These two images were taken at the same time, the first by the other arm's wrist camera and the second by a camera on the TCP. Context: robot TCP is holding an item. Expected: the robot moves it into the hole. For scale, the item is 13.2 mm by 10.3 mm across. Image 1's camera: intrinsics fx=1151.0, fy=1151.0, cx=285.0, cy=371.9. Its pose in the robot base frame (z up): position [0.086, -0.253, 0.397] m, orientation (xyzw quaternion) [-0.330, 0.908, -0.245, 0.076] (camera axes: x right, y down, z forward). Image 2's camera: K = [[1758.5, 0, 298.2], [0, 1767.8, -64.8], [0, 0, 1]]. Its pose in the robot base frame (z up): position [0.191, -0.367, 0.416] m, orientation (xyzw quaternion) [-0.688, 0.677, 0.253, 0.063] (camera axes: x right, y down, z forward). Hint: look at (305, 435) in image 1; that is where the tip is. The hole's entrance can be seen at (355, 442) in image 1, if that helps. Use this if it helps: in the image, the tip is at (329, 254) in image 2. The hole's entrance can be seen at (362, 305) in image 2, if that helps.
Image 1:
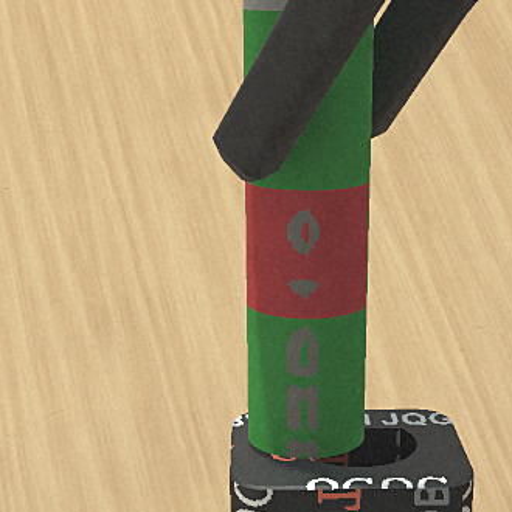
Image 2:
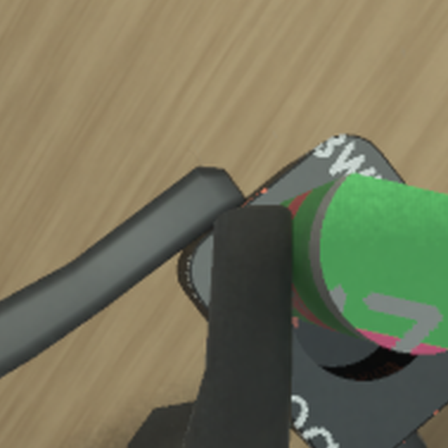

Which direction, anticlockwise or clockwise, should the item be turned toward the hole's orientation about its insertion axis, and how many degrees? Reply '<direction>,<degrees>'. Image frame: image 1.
clockwise,39

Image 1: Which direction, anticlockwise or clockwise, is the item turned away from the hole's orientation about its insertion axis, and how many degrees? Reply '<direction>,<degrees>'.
anticlockwise,39

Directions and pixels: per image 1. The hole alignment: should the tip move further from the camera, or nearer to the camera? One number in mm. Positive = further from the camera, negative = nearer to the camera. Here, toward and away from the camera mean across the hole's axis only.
0.0

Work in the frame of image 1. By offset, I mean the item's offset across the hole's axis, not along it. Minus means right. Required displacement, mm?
-5.7 mm

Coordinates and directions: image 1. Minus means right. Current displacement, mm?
5.7 mm

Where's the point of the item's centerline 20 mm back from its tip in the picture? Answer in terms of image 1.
(306, 263)

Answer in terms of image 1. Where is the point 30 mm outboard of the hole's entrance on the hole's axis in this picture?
(361, 177)

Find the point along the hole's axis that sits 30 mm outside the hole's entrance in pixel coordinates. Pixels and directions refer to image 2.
(413, 313)

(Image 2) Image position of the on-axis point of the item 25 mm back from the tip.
(364, 252)

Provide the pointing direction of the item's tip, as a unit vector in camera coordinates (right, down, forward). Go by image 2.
[-0.09, 0.18, 0.98]

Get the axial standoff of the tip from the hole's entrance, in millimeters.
0.8

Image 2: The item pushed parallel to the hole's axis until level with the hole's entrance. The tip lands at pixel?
(328, 254)

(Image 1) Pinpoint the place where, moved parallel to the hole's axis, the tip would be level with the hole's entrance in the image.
(305, 441)
